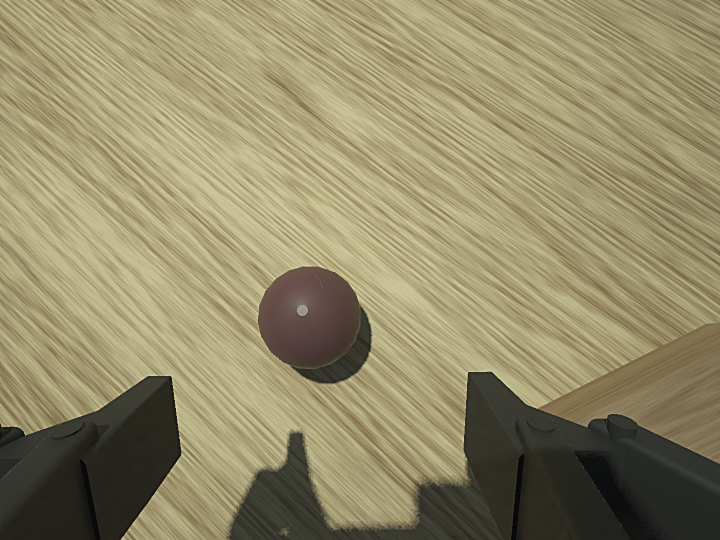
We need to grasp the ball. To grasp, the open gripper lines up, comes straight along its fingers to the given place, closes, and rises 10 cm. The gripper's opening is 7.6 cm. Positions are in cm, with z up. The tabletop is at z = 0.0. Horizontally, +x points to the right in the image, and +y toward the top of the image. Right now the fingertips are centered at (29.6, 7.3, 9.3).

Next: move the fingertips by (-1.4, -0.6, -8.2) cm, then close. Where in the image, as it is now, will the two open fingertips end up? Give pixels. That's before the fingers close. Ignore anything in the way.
(233, 398) and (387, 396)

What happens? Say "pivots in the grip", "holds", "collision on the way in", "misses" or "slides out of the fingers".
misses

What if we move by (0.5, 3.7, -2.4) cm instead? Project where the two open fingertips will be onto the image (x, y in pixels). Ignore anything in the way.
(237, 293) and (450, 290)

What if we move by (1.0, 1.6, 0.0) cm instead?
(222, 354) and (499, 350)

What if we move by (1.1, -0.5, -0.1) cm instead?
(220, 435) and (509, 431)

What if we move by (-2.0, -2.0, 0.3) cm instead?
(79, 506) and (394, 501)
